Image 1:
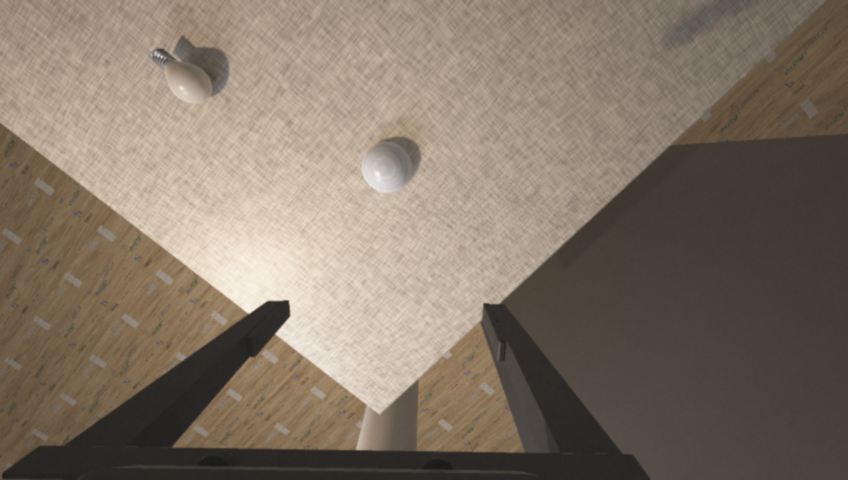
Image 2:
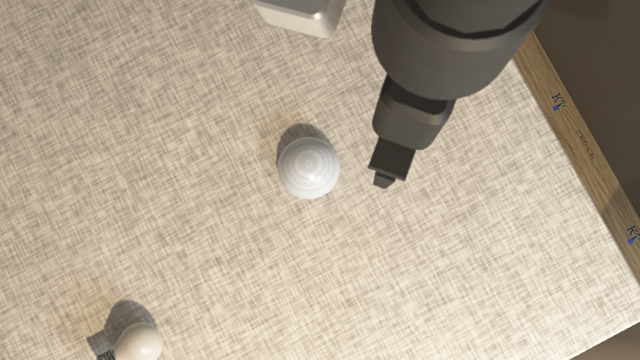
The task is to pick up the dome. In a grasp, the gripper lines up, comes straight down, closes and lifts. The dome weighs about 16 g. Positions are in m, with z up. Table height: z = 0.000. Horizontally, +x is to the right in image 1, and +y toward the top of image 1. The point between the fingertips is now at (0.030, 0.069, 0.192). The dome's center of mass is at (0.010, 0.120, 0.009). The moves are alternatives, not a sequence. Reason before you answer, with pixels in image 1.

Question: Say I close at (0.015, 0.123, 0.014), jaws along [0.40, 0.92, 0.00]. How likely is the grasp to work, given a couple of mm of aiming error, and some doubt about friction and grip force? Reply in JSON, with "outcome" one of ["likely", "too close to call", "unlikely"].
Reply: Open fingertips: (375, 203) and (407, 123)
Their height above the table: 0.014 m
Way in: clear.
The fingers overlap it by 0.009 m from their tips.
They meet a corner or a slope.
That's too steep for friction to hold.
Answer: {"outcome": "unlikely"}

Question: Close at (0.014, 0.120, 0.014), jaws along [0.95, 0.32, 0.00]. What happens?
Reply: Open fingertips: (350, 181) and (429, 153)
Their height above the table: 0.014 m
Way in: clear.
The fingers overlap it by 0.009 m from their tips.
They meet a corner or a slope.
That's too steep for friction to hold.
Answer: It slips out of the fingers as they lift.
